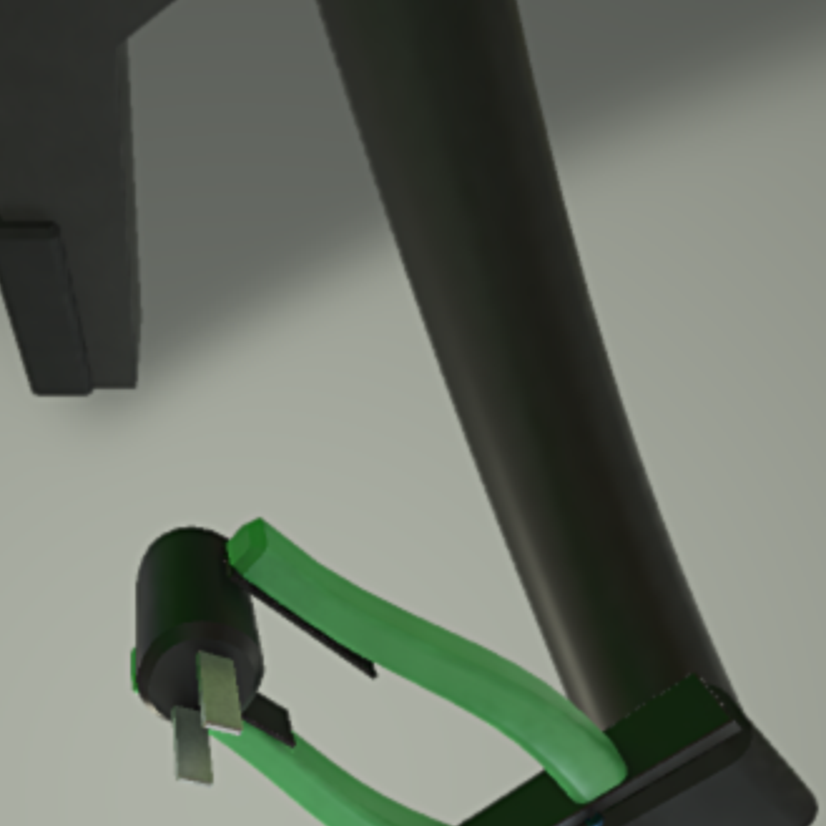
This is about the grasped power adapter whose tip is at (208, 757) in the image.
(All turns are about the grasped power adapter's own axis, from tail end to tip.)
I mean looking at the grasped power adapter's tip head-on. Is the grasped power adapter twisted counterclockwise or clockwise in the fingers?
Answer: counterclockwise
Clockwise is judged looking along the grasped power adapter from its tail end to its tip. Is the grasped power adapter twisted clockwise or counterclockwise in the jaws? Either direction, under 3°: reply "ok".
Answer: clockwise
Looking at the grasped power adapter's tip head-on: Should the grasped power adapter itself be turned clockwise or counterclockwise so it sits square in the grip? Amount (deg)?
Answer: 18° clockwise
